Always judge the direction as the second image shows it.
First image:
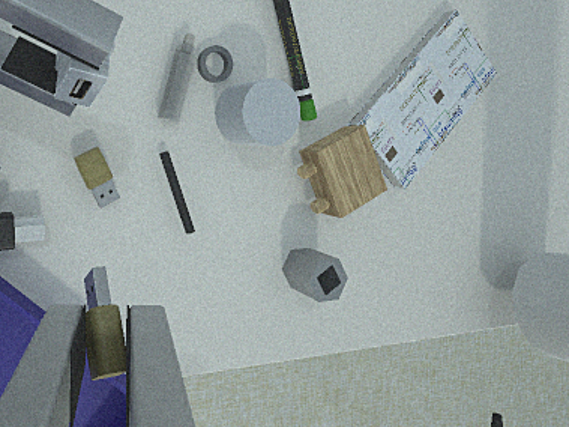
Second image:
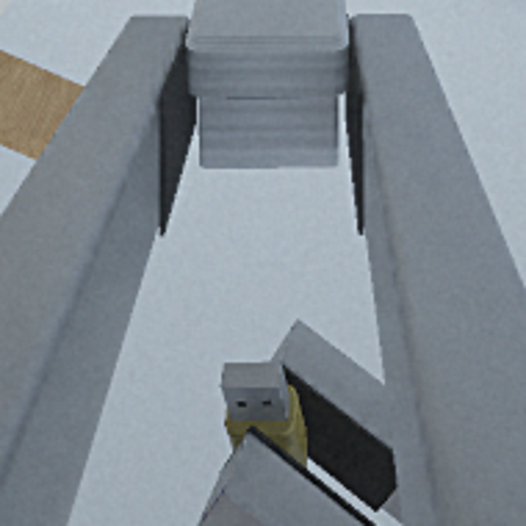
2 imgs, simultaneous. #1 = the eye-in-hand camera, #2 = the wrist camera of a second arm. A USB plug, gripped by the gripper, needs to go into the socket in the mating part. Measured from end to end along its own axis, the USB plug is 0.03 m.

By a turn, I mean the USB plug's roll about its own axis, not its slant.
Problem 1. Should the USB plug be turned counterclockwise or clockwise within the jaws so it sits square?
clockwise
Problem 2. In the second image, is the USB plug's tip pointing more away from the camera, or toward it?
toward
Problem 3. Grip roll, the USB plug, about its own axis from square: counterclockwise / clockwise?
counterclockwise
